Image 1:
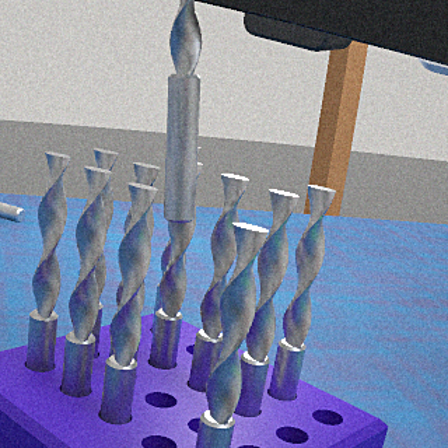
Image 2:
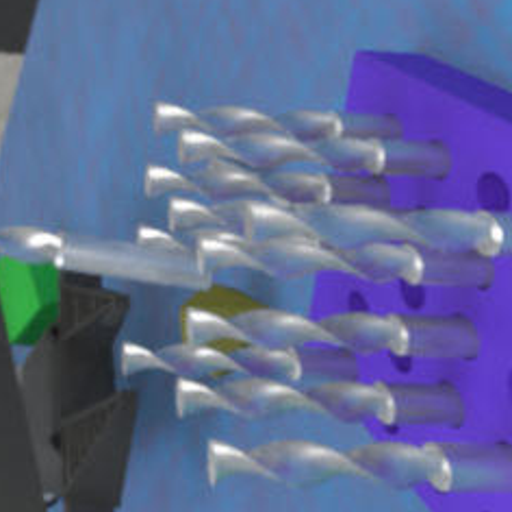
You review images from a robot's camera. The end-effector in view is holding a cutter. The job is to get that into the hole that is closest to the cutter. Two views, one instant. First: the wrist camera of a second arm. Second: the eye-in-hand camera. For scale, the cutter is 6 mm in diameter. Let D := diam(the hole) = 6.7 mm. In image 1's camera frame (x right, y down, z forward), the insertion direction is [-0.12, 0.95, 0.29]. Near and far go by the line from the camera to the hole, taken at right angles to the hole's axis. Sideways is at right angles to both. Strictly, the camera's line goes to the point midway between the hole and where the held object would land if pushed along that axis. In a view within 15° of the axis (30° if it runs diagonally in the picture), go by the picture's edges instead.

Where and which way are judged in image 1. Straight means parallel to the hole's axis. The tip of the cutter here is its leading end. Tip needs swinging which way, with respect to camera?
Away from the camera.
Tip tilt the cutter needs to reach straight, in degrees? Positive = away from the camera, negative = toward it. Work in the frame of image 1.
+3°
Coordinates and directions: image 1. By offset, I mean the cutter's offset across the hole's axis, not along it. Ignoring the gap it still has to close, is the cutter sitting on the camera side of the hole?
No
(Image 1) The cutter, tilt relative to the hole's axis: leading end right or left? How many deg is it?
5° right
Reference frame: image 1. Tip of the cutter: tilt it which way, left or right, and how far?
5° to the left
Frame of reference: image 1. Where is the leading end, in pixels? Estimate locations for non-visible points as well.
[179, 220]
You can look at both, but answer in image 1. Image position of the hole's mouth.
[160, 399]
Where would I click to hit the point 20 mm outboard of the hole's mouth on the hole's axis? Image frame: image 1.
[173, 310]
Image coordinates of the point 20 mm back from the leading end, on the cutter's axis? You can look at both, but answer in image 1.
[183, 114]
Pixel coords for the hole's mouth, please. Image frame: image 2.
[411, 289]
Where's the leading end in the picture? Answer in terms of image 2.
[208, 272]
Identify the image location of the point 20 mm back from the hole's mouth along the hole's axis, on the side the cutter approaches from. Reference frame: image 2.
[304, 285]
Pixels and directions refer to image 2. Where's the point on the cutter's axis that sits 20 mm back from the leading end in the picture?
[97, 255]
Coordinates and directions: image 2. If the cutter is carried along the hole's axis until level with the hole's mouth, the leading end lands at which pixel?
[413, 280]
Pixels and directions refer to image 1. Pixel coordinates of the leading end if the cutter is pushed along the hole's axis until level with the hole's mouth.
[154, 396]
